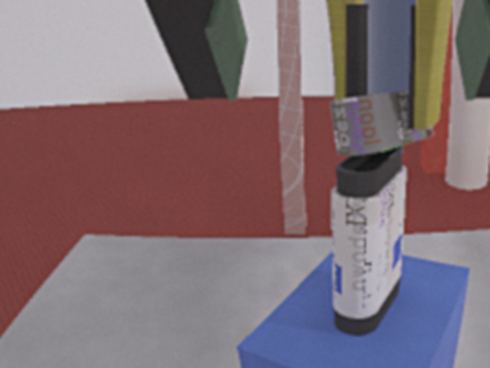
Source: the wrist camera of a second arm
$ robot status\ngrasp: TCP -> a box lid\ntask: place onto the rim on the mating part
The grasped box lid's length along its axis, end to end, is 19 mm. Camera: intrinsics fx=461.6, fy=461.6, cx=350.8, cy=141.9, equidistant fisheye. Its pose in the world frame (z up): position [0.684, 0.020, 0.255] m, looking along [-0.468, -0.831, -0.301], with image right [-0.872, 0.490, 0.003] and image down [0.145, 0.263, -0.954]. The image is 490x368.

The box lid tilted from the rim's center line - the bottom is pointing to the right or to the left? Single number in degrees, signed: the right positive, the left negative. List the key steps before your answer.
Bottom at x=388, y=144
10 mm back along its center line: x=384, y=118
If it were straight, that would be at x=389, y=118
The difference has a component of 4.4 px to the left
At about 2.68 px/mm, that's 4.4 / 2.68 = 1.6 mm
Its rear end leans asin(1.6 / 10) = 9° that way, so its bottom points to the right
=> +9
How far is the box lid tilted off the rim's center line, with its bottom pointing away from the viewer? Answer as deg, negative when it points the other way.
-12
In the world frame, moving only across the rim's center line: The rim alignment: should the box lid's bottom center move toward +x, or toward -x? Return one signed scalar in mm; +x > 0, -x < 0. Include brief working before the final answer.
Move to the right ≈ -6.6 mm, along [-0.84, 0.55, 0.00]
Move away from the viewer ≈ 14.2 mm, along [-0.55, -0.84, 0.00]
x: -6.6 × -0.84 + 14.2 × -0.55 = -2.3 mm
=> -2.3
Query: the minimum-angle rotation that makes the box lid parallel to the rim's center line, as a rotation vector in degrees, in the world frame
[-15, -1, 0]
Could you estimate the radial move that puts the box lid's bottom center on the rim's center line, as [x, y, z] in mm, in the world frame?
[-2.2, -15.5, 0.0]
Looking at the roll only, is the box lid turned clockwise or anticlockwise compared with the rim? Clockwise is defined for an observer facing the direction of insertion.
clockwise
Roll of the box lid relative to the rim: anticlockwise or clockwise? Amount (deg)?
15° clockwise
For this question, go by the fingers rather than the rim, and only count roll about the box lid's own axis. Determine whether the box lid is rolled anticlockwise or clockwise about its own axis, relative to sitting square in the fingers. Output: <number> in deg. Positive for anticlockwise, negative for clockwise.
-10
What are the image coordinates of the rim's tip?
x=371, y=155
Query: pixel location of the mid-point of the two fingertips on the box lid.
x=386, y=120
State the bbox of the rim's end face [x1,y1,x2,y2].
[335, 140, 402, 174]
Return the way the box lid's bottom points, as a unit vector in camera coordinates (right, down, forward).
[0.15, 0.99, 0.08]
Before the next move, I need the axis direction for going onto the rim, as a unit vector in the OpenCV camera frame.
[0.00, 0.95, 0.30]
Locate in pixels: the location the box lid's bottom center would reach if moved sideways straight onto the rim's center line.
x=371, y=133
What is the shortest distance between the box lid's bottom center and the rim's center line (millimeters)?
15.6
